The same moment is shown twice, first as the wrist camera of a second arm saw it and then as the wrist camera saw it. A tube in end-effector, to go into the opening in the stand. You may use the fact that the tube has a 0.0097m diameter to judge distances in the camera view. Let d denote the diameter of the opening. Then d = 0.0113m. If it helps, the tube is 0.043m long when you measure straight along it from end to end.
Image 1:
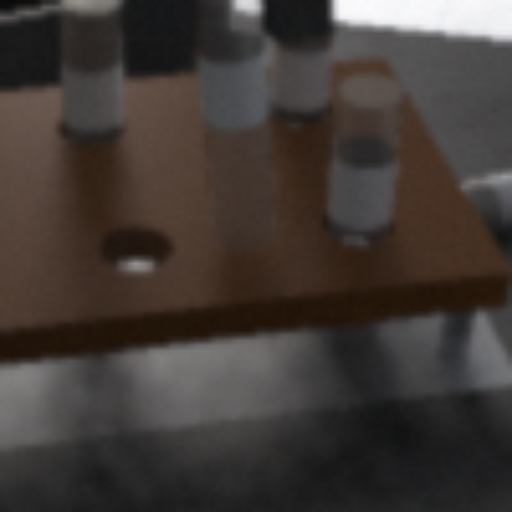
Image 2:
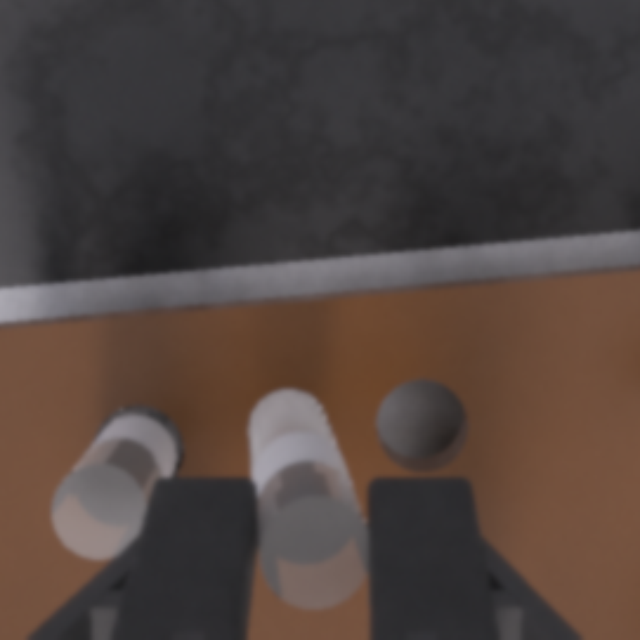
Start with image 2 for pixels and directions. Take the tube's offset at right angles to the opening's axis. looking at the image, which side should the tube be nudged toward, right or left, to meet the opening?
right
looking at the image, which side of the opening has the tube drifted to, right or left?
left
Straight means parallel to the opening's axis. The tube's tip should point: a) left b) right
b
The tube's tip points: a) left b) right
a
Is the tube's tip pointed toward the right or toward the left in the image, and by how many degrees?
Toward the left, 5.7°
